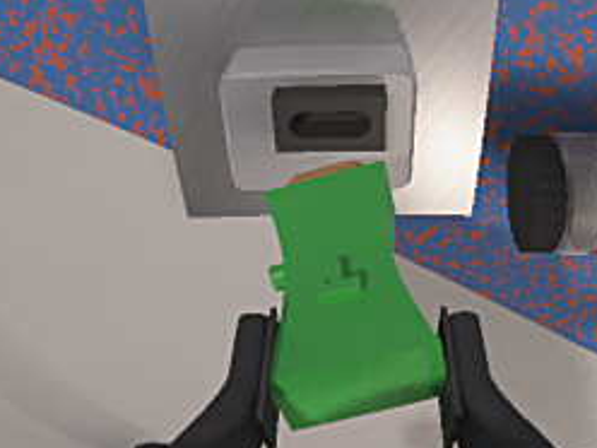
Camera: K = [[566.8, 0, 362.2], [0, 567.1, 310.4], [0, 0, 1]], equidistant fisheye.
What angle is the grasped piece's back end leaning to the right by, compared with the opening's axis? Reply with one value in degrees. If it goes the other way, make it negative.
+7
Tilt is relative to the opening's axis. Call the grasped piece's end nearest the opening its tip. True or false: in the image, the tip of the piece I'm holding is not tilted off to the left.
False
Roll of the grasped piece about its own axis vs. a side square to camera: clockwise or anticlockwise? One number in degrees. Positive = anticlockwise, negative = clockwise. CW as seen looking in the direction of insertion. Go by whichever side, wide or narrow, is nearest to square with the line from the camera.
+7
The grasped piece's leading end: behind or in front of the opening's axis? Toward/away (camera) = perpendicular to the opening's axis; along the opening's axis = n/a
Behind
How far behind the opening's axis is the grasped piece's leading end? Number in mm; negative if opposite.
+10.0
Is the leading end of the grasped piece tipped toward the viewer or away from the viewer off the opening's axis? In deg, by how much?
Away, 1°
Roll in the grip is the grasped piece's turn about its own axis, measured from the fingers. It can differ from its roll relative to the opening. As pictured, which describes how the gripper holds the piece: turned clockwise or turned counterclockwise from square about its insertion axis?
It's held turned counterclockwise from square.
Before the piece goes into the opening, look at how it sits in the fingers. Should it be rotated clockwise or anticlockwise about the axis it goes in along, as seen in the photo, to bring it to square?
It should be rotated clockwise.
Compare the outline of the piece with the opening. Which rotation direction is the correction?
Clockwise
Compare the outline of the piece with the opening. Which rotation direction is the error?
Counterclockwise
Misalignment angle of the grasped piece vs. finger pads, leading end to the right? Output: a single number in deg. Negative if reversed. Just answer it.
-7
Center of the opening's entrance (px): [329, 125]
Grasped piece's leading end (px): [326, 177]
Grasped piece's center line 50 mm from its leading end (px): [344, 288]
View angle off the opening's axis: 28°
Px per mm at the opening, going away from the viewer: 2.7
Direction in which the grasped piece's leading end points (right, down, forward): [-0.13, -0.71, 0.69]
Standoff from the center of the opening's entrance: 16.2 mm
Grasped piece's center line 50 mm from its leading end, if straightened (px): [319, 291]
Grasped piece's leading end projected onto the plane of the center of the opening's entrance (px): [328, 151]
